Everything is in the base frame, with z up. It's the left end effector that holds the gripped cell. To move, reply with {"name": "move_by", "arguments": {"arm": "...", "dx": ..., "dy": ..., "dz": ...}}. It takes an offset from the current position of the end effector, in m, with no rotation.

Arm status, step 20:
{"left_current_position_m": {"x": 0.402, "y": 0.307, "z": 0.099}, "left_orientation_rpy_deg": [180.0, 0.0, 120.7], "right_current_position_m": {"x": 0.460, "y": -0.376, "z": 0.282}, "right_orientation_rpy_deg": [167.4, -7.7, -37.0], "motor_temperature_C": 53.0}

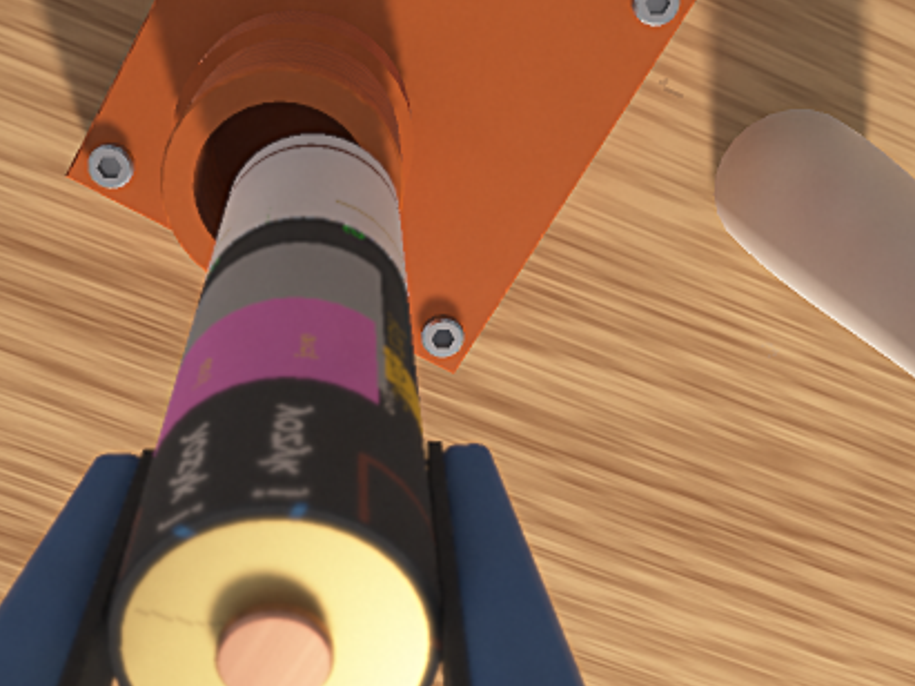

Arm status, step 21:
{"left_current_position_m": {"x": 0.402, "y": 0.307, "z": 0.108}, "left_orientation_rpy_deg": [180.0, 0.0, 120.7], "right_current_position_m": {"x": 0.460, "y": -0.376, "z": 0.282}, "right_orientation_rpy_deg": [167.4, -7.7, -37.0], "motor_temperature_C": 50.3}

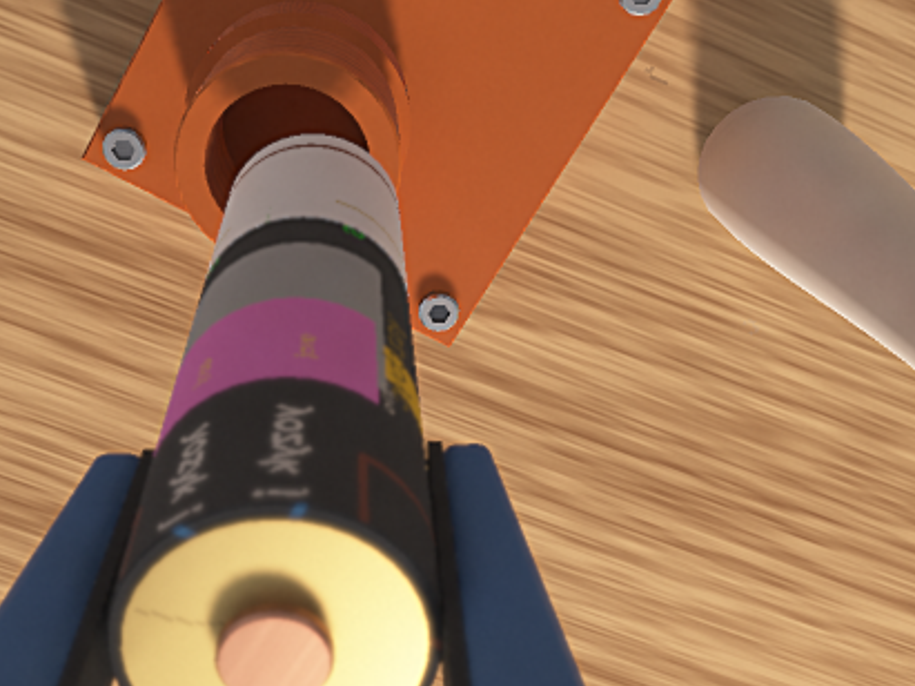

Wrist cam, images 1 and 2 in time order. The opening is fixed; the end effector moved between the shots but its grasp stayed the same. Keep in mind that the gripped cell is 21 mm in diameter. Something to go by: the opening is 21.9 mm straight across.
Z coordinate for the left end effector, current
0.108 m
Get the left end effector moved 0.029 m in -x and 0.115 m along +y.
{"name": "move_by", "arguments": {"arm": "left", "dx": -0.029, "dy": 0.115, "dz": 0.000}}
